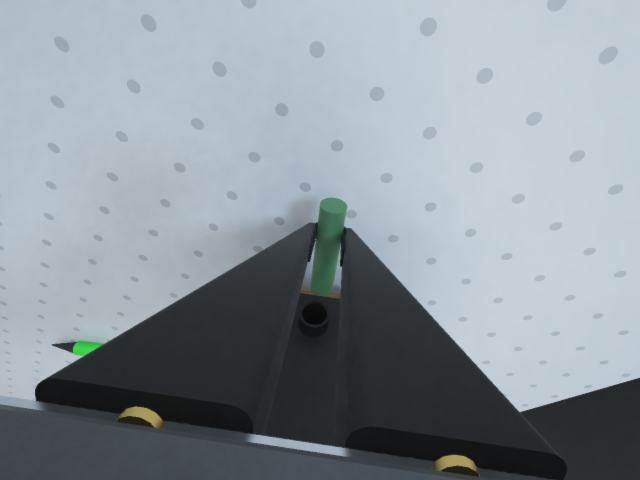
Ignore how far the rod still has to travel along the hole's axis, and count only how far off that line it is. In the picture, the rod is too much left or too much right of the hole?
Too much right
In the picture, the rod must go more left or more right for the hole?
More left
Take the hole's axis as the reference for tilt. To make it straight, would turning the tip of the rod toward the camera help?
No
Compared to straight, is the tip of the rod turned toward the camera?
Yes
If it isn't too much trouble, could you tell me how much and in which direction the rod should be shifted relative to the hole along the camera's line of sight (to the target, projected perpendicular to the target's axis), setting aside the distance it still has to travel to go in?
11.1 mm toward the camera
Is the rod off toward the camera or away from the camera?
away from the camera
